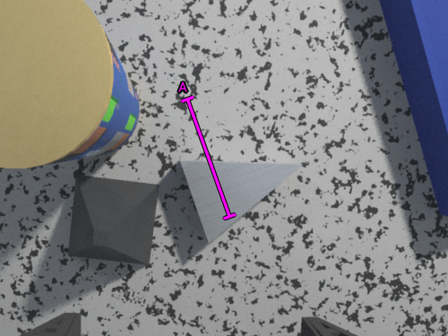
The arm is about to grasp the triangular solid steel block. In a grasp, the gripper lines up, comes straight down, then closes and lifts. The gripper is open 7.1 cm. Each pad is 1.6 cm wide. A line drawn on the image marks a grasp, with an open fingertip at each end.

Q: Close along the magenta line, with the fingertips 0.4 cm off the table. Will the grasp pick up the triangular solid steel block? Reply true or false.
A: false
